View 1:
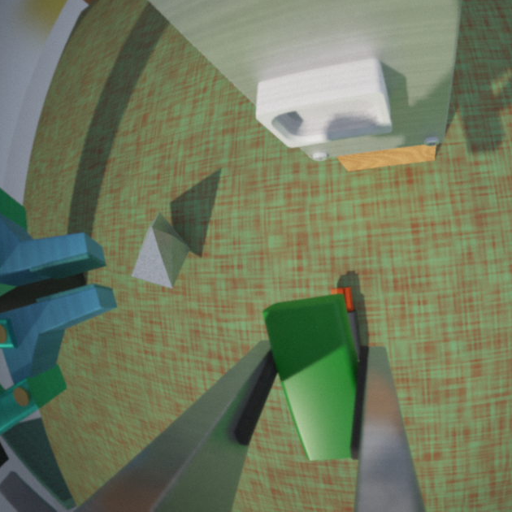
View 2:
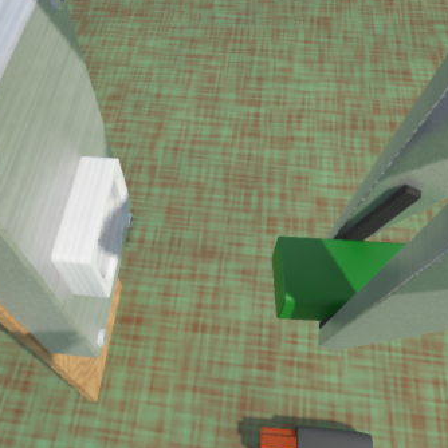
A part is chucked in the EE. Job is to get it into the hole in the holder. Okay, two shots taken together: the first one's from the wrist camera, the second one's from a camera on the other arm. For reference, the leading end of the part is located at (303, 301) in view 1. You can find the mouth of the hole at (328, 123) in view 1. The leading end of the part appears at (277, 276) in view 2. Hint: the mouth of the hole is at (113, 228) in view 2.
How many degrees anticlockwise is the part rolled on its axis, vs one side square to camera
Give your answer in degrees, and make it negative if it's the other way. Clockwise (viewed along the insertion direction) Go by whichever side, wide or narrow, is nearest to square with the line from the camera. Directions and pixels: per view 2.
-31
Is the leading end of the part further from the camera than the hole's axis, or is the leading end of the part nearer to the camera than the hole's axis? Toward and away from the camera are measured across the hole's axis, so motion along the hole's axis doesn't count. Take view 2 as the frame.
nearer
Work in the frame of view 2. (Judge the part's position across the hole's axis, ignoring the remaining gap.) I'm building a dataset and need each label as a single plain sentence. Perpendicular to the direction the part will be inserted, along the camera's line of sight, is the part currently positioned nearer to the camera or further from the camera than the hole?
It is positioned nearer to the camera.
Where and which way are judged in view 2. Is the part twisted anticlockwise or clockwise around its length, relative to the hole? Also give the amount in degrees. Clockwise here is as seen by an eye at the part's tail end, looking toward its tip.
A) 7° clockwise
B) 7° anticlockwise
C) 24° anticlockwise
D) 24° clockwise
A
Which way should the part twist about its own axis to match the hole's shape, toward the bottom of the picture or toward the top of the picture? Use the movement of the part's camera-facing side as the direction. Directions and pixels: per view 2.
down
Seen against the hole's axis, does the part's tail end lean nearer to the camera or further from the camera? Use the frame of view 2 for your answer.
further
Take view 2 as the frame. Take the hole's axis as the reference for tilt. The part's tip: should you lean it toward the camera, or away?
away
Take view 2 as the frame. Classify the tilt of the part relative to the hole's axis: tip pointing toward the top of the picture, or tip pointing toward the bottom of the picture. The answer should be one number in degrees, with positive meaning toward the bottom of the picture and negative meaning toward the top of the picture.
2
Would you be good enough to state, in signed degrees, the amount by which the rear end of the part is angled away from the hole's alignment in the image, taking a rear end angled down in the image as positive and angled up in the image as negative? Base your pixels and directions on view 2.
-2°
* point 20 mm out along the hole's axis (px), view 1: (331, 198)
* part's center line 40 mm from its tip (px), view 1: (339, 437)
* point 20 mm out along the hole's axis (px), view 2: (185, 235)
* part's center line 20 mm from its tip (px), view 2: (355, 280)
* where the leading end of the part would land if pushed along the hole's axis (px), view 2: (105, 260)
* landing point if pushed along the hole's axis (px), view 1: (295, 130)
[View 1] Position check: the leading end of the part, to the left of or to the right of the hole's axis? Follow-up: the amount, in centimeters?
left, 0.9 cm
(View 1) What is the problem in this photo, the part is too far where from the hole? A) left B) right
A
